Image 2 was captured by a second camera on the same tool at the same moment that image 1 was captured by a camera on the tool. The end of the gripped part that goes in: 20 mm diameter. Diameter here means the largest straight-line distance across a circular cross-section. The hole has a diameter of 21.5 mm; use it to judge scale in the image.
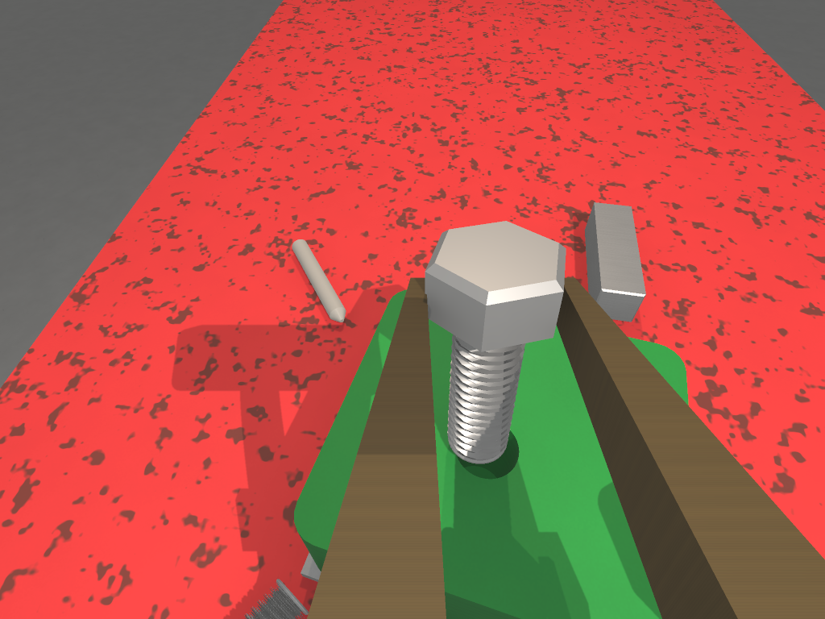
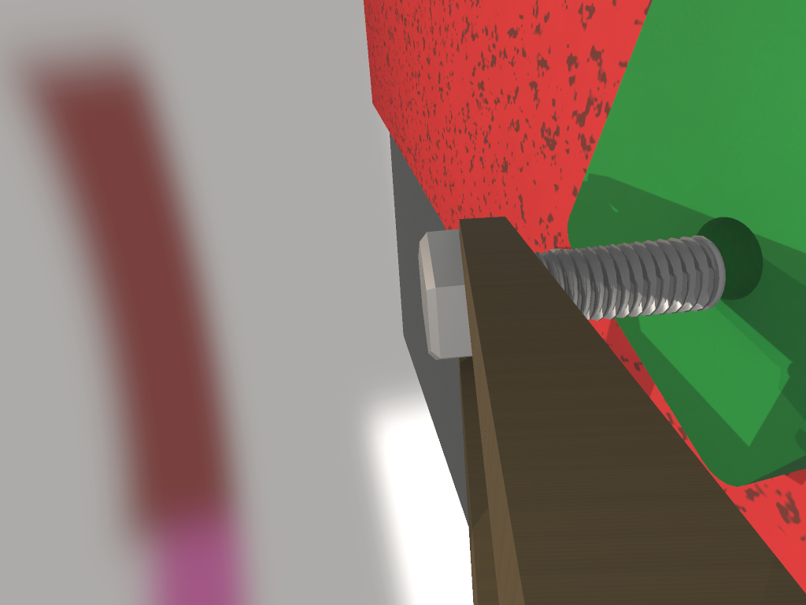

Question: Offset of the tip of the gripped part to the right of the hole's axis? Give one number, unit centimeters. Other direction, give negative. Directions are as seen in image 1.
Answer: -0.4
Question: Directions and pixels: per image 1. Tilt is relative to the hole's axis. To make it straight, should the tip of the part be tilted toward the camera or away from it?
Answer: The tip should be tilted 9.1° away from the camera.
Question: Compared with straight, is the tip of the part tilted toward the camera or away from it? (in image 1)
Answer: The tip is tilted 9.1° toward the camera.
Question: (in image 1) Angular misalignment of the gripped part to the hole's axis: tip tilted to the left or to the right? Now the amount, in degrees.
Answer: 3.5 degrees right
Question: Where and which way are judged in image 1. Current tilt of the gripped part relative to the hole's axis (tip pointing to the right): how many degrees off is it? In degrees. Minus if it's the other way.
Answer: +3.5
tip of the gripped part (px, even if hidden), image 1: [477, 439]
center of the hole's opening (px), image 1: [486, 447]
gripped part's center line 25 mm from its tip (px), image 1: [482, 388]
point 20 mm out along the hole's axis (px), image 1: [494, 418]
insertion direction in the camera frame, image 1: [0.01, 0.66, 0.75]
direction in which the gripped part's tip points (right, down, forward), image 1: [0.02, 0.78, 0.63]
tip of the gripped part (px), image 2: [701, 273]
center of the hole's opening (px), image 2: [724, 258]
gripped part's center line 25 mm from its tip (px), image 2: [606, 282]
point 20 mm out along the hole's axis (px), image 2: [654, 272]
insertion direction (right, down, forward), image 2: [0.97, -0.19, 0.14]
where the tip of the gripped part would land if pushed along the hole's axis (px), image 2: [718, 269]
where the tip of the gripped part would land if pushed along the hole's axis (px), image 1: [475, 445]
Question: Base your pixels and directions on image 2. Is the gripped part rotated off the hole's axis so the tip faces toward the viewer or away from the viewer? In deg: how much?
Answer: 7.9 degrees toward
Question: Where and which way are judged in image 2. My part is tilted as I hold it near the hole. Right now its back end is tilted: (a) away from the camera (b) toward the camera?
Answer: a
